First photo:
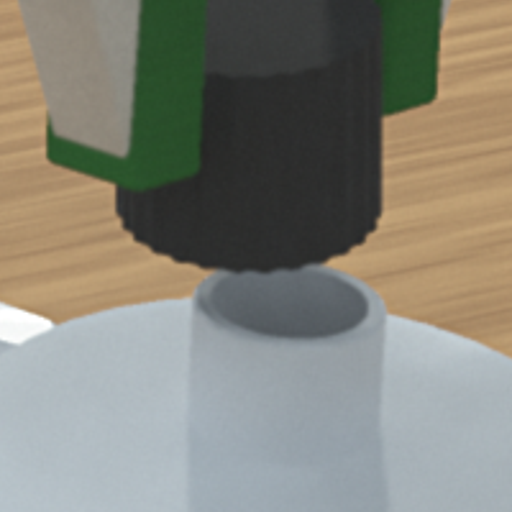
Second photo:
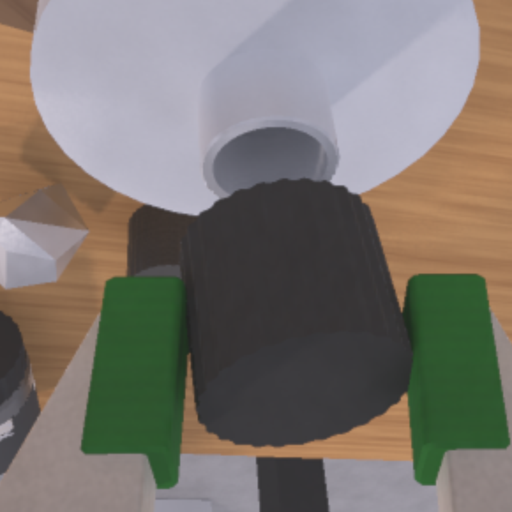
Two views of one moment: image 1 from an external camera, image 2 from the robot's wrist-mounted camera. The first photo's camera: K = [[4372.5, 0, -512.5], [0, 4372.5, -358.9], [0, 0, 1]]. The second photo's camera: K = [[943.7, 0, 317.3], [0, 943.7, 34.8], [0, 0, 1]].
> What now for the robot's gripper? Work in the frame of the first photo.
Tilt the grasped lid's rear end 3 deg right and 3 deg away from the camera, pivoting on its leading end. Shift the grasped lid 4.4 mm right and 3.3 mm towards the camera. Then push it straight on.
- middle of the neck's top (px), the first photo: (289, 301)
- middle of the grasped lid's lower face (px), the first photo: (248, 207)
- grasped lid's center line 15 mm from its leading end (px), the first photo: (246, 70)
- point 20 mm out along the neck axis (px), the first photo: (299, 115)
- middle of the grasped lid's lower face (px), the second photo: (278, 242)
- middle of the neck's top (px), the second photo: (270, 166)
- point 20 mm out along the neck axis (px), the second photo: (284, 297)
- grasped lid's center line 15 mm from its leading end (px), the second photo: (298, 345)
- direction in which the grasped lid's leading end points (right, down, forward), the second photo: [-0.20, -0.66, 0.72]
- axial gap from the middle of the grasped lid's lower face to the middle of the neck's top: 8.2 mm
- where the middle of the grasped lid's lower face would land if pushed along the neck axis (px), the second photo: (272, 192)
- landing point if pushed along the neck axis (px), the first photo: (244, 282)

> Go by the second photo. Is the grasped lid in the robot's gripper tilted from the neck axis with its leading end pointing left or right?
left
